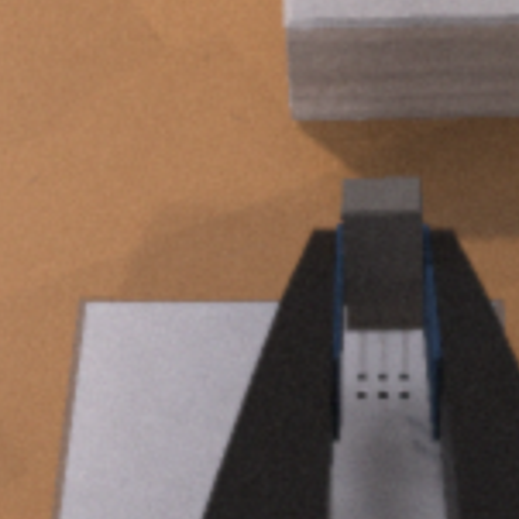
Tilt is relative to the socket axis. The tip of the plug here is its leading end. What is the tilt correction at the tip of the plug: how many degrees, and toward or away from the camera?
15° away from the camera

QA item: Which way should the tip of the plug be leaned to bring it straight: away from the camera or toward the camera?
The tip should be leaned 15° away from the camera.

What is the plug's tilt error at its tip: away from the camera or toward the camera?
The tip is off by 15° toward the camera.

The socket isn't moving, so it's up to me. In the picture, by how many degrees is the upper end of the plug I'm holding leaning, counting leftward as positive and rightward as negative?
2°

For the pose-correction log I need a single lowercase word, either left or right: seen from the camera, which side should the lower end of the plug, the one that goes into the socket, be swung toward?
left
